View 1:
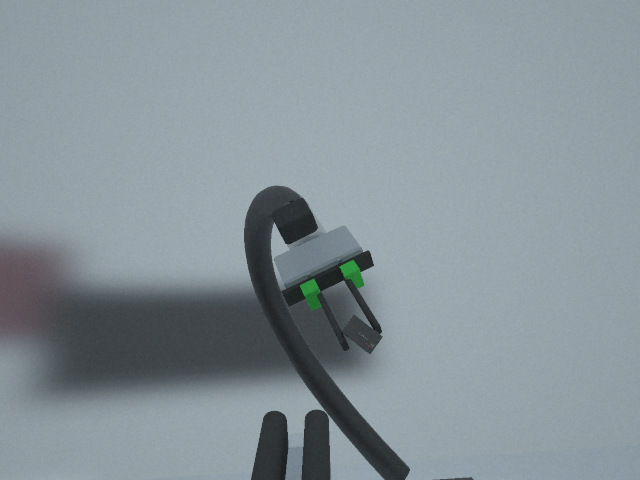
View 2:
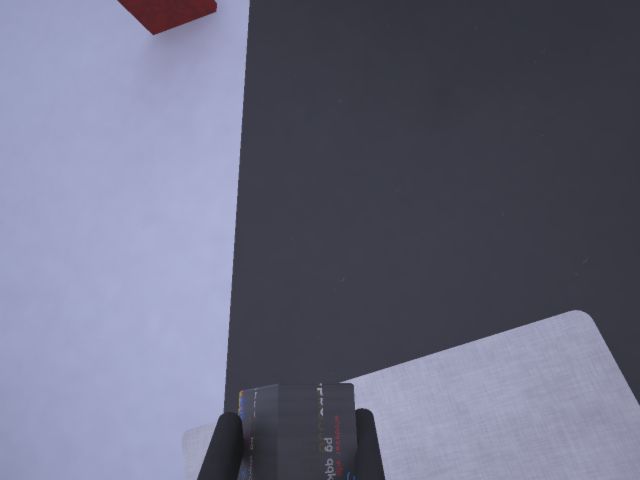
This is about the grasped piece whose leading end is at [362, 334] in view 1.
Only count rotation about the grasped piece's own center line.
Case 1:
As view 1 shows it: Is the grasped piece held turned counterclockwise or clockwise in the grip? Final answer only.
Counterclockwise

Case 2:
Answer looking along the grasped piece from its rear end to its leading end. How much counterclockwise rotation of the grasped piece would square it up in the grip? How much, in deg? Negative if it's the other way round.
+27
